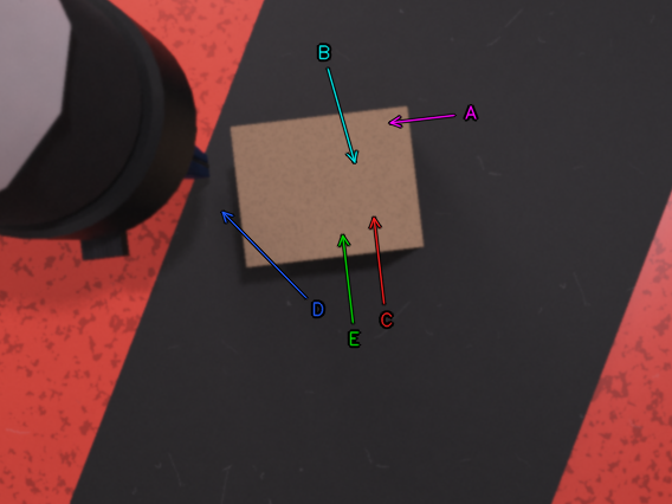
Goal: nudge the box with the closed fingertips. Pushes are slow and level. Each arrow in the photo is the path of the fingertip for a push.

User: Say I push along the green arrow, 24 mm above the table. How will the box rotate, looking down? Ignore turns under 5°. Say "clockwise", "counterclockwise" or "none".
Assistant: none
